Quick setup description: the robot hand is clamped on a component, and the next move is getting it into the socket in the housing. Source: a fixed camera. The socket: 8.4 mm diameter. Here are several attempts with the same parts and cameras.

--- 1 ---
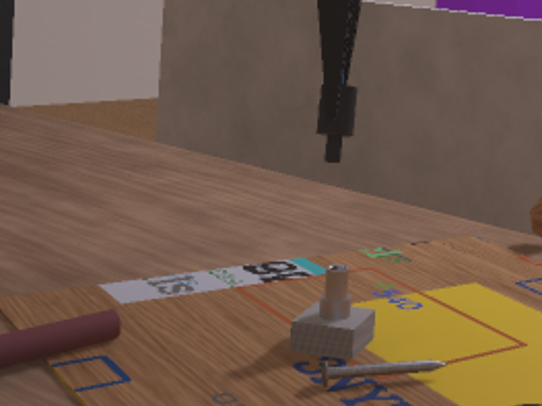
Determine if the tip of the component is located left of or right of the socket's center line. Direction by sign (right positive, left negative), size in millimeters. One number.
-7
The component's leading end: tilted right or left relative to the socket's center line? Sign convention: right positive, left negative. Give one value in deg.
-1
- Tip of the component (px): (332, 162)
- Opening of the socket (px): (337, 267)
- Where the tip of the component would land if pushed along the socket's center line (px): (325, 266)

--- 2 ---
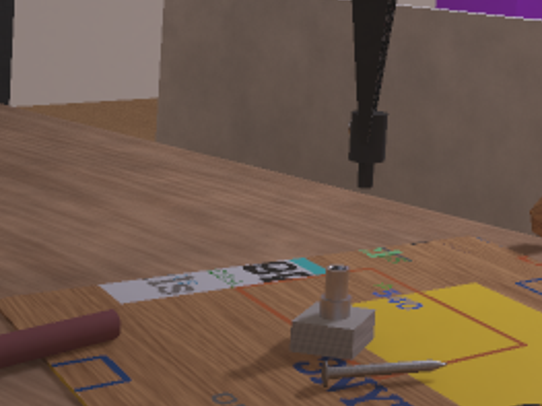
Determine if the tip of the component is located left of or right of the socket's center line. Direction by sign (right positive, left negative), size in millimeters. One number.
11
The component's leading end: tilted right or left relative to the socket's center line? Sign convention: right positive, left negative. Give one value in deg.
0
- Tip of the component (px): (364, 187)
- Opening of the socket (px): (337, 267)
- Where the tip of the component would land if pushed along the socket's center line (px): (359, 265)

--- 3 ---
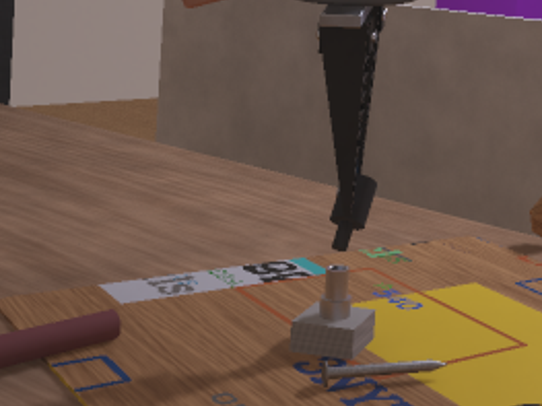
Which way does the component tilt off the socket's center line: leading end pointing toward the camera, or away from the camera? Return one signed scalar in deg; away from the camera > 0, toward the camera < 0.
-32
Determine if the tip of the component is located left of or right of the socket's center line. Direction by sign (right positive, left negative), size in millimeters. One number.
0
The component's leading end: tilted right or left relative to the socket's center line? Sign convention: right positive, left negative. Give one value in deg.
-13
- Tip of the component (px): (338, 249)
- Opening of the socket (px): (337, 267)
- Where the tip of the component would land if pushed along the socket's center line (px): (337, 266)
